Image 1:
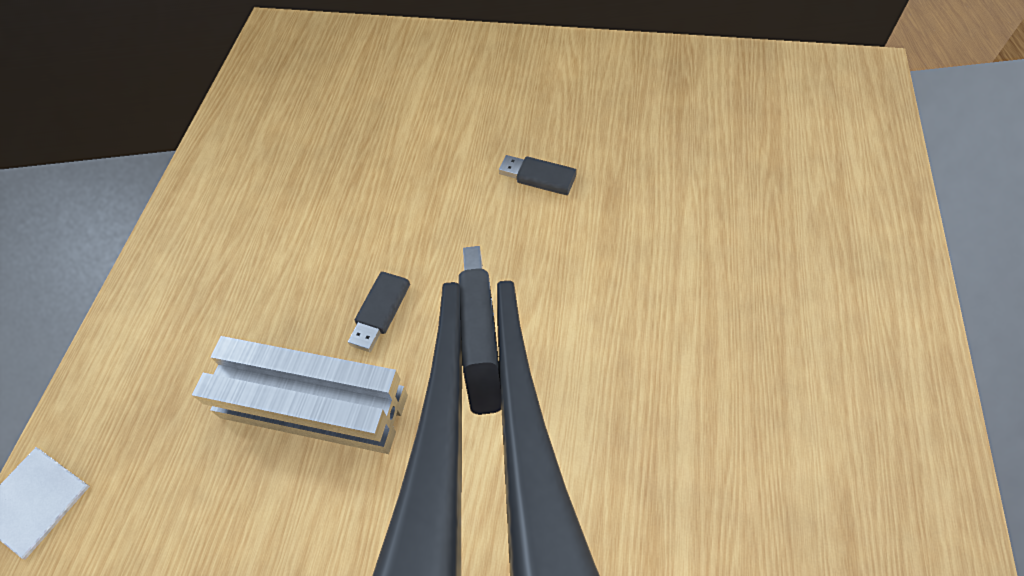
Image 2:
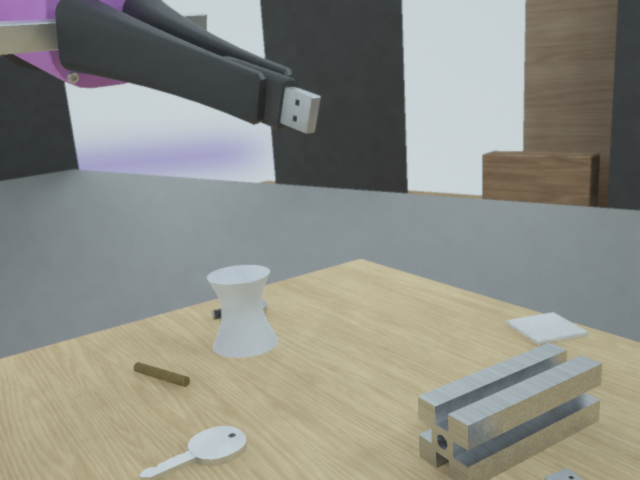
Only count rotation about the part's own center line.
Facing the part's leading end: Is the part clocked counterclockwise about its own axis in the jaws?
no
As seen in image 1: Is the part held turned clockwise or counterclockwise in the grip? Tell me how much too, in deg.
counterclockwise, 5°
